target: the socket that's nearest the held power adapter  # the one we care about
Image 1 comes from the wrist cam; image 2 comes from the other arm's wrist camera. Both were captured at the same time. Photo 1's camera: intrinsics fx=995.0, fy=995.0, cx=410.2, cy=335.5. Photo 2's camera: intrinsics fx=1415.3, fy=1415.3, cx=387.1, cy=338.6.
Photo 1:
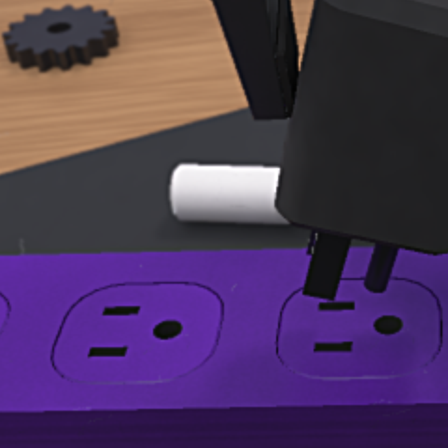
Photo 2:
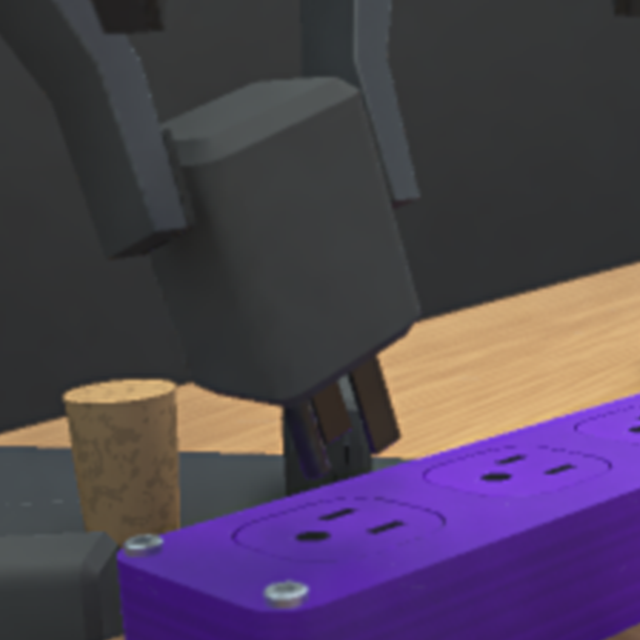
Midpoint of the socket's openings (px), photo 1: (359, 325)
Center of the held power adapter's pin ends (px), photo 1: (345, 281)
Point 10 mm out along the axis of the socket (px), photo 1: (356, 287)
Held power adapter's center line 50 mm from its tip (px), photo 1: (411, 51)
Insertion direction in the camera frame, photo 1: [0.03, 0.74, 0.67]
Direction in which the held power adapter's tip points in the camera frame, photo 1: [-0.26, 0.72, 0.64]
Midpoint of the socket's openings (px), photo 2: (339, 527)
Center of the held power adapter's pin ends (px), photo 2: (341, 456)
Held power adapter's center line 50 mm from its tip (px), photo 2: (256, 184)
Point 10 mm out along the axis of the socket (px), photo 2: (335, 471)
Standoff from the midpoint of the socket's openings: 12.2 mm
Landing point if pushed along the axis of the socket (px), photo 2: (346, 524)
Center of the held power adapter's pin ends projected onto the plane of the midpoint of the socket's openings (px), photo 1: (349, 327)

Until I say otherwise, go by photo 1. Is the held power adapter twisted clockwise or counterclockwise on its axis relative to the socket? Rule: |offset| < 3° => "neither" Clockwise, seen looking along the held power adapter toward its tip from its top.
neither

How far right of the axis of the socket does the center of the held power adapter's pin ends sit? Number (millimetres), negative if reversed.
-2.1

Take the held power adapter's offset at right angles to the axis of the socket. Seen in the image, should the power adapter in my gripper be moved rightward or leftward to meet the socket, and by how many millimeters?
Rightward, 2.1 mm

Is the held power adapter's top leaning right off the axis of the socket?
Yes

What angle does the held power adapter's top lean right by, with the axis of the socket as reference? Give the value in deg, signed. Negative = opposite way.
17
